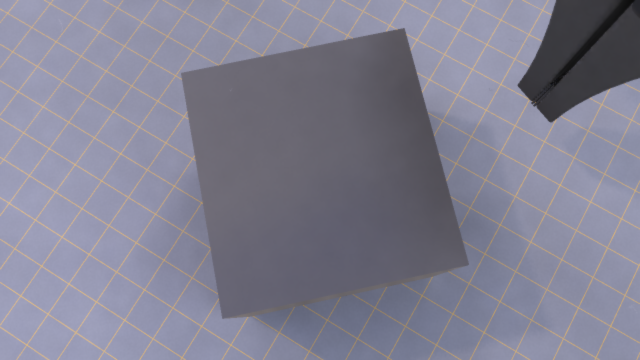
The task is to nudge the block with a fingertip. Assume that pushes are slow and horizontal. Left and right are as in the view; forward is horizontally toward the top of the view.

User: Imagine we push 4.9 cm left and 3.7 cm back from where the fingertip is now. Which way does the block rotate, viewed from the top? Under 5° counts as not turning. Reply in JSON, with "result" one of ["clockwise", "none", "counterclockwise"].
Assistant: {"result": "clockwise"}
